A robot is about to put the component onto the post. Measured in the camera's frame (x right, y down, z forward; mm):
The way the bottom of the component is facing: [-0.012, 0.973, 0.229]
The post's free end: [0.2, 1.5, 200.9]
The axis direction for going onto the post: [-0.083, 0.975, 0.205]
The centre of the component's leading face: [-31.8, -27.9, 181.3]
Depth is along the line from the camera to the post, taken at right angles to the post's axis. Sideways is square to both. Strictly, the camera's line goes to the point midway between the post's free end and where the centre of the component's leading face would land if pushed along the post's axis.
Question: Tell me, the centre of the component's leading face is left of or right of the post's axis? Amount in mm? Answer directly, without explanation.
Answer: 35.5 mm left
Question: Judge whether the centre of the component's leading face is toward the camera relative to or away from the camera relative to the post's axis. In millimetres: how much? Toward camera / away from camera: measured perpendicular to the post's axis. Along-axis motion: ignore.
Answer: 10.6 mm toward
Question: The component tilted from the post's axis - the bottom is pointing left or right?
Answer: Right
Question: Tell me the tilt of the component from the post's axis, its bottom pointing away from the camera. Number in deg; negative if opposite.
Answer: +1
